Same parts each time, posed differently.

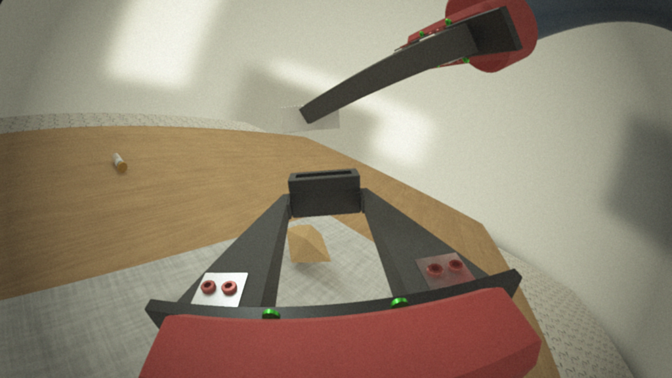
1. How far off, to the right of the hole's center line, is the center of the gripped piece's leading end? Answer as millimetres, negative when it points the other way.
-5.1
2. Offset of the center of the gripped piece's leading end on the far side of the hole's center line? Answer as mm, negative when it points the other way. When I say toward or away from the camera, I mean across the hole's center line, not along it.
2.9
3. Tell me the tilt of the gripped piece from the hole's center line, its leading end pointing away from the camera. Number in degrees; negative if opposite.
0
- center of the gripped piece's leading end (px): (311, 129)
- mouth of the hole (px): (323, 174)

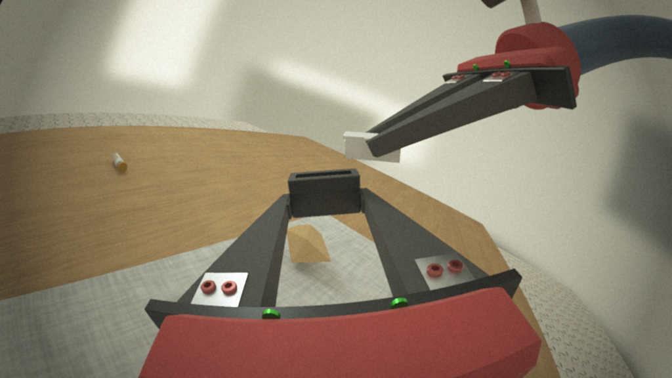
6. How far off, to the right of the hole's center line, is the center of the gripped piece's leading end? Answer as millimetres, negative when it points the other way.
29.4
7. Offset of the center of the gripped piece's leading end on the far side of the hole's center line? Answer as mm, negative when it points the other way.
4.0
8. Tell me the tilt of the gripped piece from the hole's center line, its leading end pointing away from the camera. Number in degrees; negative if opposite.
13
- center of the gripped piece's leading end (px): (372, 158)
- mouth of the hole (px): (323, 174)

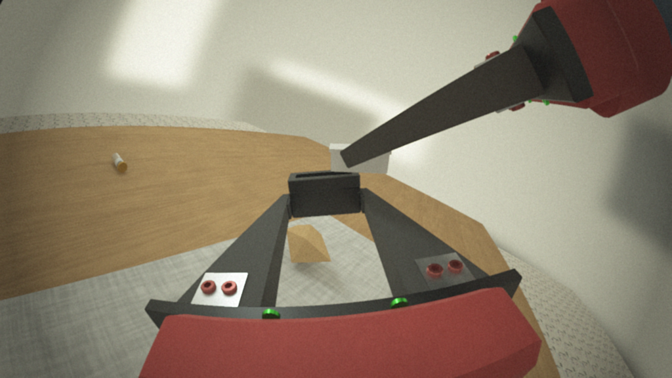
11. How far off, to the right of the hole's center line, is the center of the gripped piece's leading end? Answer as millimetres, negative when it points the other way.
20.9
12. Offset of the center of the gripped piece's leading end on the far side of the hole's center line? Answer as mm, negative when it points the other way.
-1.7
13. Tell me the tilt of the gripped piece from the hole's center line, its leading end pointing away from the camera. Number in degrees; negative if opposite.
14
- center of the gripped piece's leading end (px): (359, 169)
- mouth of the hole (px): (323, 174)

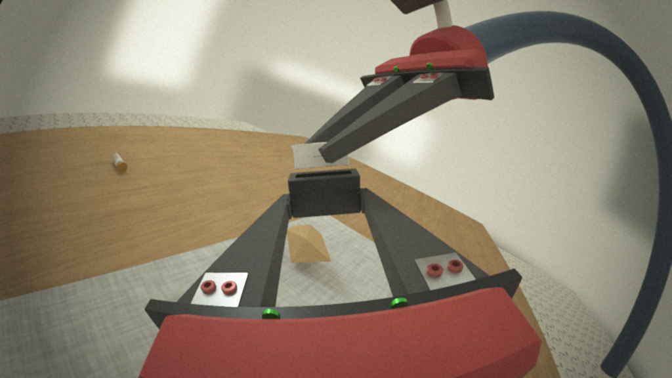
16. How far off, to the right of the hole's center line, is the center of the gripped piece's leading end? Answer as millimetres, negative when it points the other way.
-0.6
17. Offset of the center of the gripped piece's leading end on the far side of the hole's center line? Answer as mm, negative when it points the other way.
6.0
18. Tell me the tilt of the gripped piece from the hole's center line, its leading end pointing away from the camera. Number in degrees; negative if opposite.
-10
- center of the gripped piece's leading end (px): (321, 166)
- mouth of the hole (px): (323, 174)
